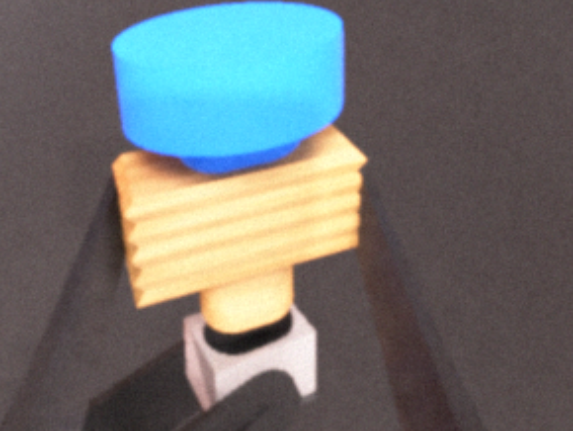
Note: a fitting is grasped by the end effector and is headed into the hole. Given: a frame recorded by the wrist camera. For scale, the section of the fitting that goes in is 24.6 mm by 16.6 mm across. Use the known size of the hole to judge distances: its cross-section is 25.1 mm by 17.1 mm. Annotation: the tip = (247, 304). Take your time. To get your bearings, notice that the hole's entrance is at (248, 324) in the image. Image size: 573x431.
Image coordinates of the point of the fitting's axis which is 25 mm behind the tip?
(242, 224)

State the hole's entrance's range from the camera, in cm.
19.4 cm

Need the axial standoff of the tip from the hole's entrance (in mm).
11.0

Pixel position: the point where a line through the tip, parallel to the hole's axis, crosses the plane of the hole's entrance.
(248, 339)

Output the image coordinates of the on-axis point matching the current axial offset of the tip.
(247, 290)

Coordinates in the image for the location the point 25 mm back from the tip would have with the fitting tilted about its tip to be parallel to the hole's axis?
(245, 221)

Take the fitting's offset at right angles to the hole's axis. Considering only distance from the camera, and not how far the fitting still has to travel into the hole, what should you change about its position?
Move it farther from the camera

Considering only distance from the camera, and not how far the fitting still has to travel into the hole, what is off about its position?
It is too close to the camera

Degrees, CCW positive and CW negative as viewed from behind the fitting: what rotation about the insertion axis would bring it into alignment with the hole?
8°

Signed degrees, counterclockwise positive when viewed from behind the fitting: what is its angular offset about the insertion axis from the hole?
-8

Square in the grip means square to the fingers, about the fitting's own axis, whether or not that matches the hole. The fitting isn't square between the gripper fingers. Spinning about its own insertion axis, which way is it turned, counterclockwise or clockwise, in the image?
counterclockwise

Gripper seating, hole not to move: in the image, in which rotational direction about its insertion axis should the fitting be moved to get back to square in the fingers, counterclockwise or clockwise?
Clockwise

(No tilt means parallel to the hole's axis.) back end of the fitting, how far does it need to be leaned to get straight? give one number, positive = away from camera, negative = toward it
+3°

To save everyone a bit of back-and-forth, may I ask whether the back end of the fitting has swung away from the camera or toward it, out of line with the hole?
Toward

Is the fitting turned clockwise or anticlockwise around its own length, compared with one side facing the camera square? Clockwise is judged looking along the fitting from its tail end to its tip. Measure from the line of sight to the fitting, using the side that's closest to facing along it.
anticlockwise

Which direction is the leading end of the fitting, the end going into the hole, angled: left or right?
right

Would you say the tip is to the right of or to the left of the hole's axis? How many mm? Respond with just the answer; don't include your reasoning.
0.1 mm left

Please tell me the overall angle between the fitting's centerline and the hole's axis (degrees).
4
